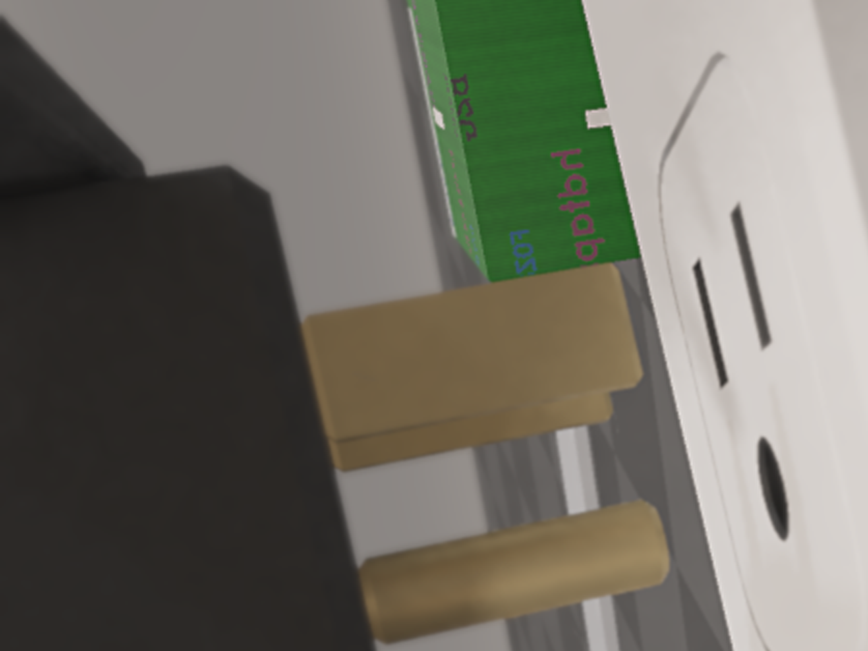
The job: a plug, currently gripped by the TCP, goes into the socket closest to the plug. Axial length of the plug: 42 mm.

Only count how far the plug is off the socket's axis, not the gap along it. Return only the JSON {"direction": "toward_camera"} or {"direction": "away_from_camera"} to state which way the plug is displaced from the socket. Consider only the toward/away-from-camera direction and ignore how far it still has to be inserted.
{"direction": "toward_camera"}
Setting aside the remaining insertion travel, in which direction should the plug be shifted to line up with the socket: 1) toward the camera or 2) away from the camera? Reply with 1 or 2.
2
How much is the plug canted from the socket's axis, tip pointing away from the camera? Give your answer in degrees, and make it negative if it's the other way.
0.0
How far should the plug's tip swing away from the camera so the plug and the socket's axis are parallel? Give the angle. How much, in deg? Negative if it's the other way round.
0.0
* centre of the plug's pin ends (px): (635, 436)
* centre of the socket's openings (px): (749, 388)
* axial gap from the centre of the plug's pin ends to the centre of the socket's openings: 7.1 mm
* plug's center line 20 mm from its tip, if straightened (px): (259, 511)
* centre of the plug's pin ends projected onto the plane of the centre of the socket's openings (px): (759, 411)
